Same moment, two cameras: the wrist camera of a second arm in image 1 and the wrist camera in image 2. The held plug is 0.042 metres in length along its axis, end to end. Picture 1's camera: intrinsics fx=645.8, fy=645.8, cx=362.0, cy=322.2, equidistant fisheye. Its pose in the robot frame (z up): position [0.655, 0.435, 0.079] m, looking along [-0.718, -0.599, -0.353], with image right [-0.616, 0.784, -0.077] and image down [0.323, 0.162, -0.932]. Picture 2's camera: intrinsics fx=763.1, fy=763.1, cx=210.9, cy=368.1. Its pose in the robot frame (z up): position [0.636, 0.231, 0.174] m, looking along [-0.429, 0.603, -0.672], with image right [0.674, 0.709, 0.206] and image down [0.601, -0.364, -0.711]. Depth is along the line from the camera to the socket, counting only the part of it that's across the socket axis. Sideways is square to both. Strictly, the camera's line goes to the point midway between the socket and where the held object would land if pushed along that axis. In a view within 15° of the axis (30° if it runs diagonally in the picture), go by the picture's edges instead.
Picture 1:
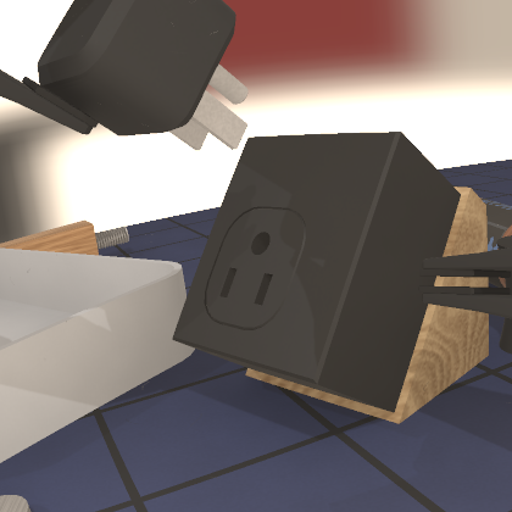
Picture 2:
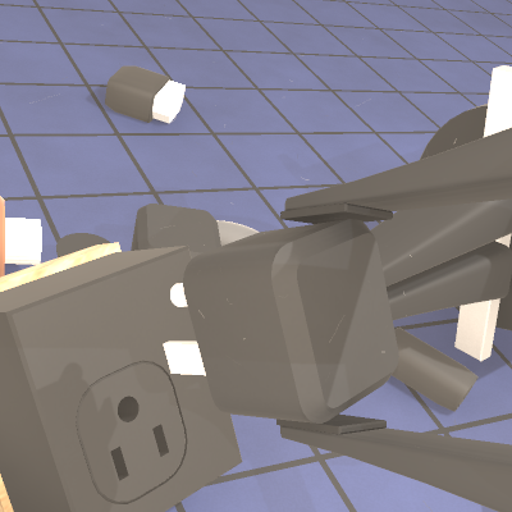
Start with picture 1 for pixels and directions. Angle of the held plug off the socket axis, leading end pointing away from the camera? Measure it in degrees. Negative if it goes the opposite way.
0

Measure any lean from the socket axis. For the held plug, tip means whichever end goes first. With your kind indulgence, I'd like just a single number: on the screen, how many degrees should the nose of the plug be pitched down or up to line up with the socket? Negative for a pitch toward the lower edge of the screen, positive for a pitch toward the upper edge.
+2°

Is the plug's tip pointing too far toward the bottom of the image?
Yes

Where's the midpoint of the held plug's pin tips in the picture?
(231, 118)

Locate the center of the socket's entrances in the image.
(252, 265)

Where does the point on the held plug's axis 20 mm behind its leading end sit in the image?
(167, 69)

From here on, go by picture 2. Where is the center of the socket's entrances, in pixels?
(135, 432)

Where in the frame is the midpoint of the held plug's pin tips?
(185, 323)

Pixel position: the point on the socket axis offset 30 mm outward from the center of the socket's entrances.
(221, 449)

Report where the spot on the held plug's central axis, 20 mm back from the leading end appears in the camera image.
(254, 321)

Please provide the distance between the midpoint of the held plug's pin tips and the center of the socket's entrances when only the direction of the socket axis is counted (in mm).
24.5

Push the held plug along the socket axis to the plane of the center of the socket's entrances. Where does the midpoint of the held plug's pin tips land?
(116, 321)

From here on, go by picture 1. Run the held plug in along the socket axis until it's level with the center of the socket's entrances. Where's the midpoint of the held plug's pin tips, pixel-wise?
(298, 168)

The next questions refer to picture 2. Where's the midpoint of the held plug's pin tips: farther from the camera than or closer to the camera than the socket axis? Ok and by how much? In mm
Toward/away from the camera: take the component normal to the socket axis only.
9.0 mm closer
